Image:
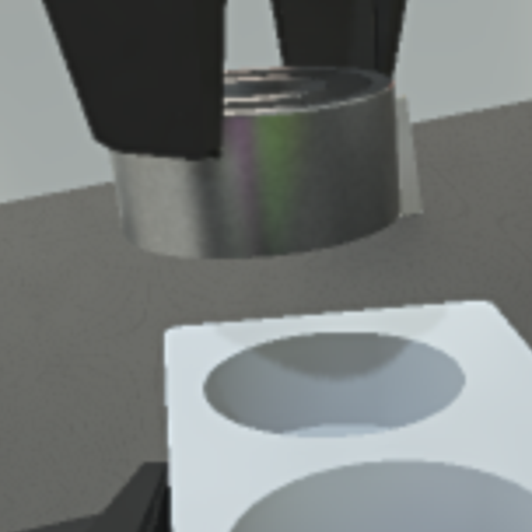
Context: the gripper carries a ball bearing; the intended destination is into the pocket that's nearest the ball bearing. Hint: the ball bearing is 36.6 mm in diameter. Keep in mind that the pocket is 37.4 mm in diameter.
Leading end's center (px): x=263, y=216
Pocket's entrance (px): x=334, y=379
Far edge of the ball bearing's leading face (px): x=264, y=184
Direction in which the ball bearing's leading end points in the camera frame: [0.04, 0.89, 0.46]
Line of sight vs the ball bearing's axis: 75 deg
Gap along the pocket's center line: 24.0 mm
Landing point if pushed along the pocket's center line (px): x=275, y=382
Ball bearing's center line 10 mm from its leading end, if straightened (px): x=257, y=140
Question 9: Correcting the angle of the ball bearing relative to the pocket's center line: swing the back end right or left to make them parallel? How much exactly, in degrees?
2 deg right
